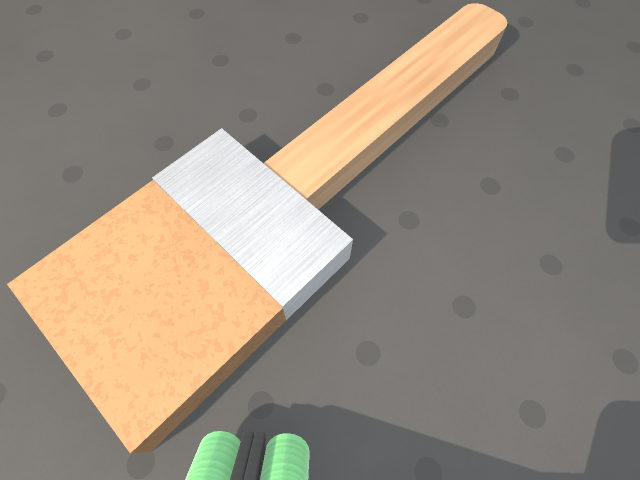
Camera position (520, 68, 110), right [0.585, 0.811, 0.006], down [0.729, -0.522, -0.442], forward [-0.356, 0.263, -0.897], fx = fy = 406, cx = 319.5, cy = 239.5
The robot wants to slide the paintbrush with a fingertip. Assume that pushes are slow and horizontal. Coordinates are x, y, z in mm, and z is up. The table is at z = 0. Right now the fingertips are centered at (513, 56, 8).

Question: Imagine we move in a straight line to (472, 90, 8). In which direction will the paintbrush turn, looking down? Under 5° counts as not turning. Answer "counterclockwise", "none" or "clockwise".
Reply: clockwise

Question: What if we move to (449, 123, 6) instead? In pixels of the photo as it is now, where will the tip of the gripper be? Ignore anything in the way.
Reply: (325, 136)

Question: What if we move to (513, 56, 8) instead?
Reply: (254, 449)
